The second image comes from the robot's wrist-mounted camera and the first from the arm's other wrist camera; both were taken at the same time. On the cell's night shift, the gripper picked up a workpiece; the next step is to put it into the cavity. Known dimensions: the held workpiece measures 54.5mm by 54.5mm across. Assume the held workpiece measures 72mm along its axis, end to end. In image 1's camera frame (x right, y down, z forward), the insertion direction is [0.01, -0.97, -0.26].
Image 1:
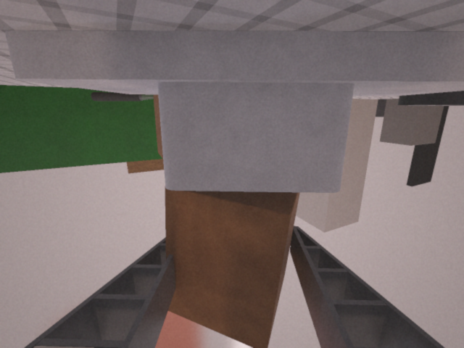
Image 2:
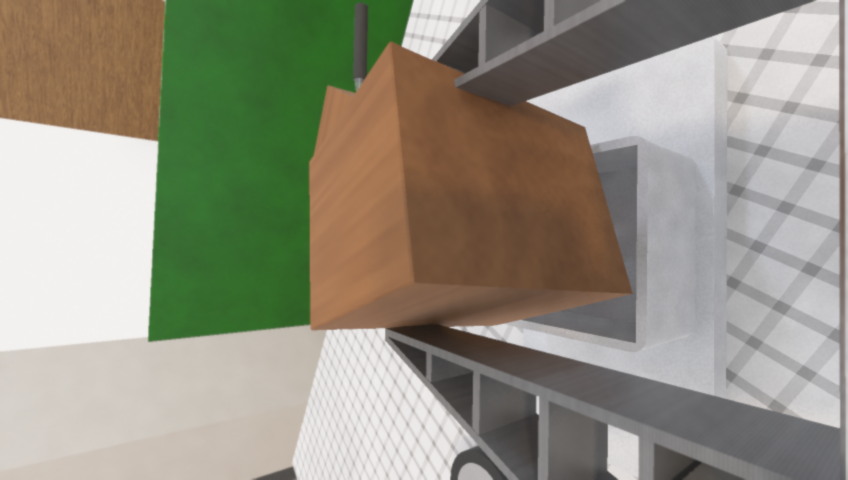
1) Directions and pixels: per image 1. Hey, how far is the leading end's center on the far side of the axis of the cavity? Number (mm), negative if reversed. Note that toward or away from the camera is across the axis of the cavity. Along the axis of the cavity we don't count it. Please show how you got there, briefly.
Image 1: leading end at [243, 178], cavity at [249, 168]
Image 2: leading end at [537, 235], cavity at [551, 243]
Let g be the gap along the axis, d the offset away from image 1's camera, and s the offset to the right in image 1
s ≈ -2.8 mm
In image 1 it looks 5.2 mm out along the axis: 0.97 g - 0.25 d = 5.2
In image 2 it looks 4.8 mm out along the axis: 0.58 g + 0.82 d - 0.05 s = 4.8
Solving: g = 5.8 mm, d = 1.6 mm
Final answer: 1.6
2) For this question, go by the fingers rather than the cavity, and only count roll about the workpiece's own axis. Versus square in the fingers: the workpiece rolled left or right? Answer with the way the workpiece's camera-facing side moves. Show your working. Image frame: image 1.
Across its leading end, its midline runs from [196, 169] to [298, 189]
Square in the fingers, that would run from [190, 174] to [297, 183]
So it's rolled about 19° left
Final answer: Left
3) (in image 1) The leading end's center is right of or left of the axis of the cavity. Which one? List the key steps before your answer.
Leading end at [243, 178], cavity at [249, 168]
Gap along the axis ≈ 5.8 mm
Pushed straight in, it lands at [244, 167]
Its miss has a component of 5.6 px left
Scale that way ≈ 2.02 px/mm
Offset = 5.6 / 2.02 = 2.8 mm
Final answer: Left
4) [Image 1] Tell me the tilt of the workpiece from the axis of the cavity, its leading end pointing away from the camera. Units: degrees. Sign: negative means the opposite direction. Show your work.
Leading end at [243, 178]
50 mm back along its center line: [235, 260]
If it were straight, that would be at [242, 263]
The difference has a component of 2.8 px farther from the camera
At about 1.14 px/mm, that's 2.8 / 1.14 = 2.5 mm
Its rear end leans asin(2.5 / 50) = 3° that way, so its leading end points closer to the camera
Final answer: -3
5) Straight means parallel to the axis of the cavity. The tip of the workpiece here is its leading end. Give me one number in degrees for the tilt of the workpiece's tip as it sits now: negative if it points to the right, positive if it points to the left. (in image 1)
-4°
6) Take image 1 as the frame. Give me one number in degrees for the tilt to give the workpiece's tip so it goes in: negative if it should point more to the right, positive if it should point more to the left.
+4°
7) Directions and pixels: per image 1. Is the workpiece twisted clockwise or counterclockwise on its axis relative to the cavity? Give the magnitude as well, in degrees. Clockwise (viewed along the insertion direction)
19 degrees counterclockwise
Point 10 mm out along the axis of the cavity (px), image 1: [249, 187]
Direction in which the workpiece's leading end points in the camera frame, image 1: [0.08, -0.95, -0.31]
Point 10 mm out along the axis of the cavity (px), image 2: [533, 242]
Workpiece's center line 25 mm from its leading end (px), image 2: [484, 226]
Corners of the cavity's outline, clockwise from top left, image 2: [491, 172], [637, 144], [635, 343], [489, 313]
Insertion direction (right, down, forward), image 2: [0.80, 0.03, 0.60]
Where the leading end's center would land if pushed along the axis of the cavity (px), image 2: [547, 235]
